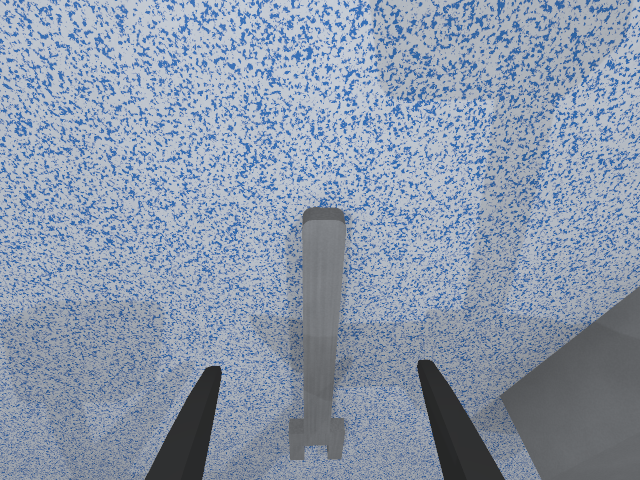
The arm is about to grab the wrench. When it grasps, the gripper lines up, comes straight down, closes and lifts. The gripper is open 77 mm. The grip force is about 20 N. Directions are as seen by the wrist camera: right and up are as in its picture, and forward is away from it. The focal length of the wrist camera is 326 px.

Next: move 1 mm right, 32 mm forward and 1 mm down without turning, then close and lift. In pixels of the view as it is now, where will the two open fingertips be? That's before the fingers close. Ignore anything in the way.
(242, 345) and (399, 341)

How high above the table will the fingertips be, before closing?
7 mm

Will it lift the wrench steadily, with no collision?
Yes

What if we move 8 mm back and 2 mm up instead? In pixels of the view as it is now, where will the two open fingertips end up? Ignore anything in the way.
(214, 371) and (424, 364)

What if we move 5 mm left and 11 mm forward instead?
(217, 358) and (399, 353)
